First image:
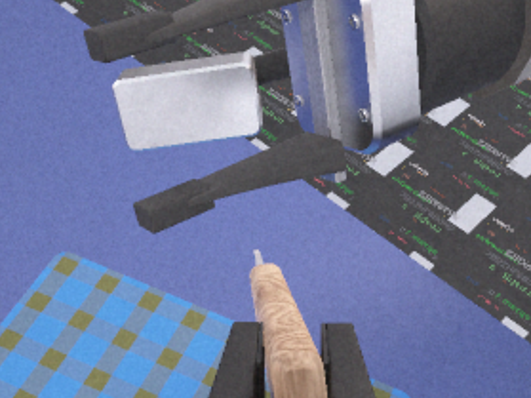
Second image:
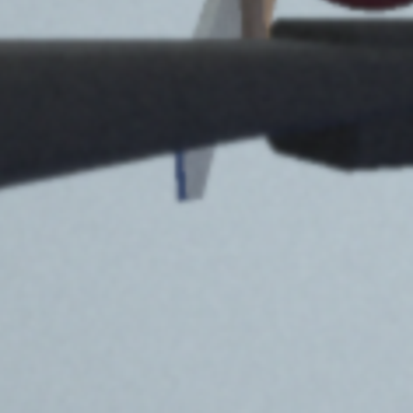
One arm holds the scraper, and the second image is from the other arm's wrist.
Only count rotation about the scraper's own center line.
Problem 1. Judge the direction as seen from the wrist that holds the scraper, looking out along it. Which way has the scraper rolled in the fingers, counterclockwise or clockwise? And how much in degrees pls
8 degrees counterclockwise

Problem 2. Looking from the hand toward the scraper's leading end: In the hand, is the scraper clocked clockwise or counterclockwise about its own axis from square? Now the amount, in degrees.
8 degrees counterclockwise

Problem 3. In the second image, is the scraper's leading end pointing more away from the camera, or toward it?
Toward

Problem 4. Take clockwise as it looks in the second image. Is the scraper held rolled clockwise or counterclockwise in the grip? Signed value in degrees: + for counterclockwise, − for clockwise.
-8

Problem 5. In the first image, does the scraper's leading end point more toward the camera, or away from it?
Away

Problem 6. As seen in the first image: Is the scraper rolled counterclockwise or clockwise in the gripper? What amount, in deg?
8 degrees counterclockwise
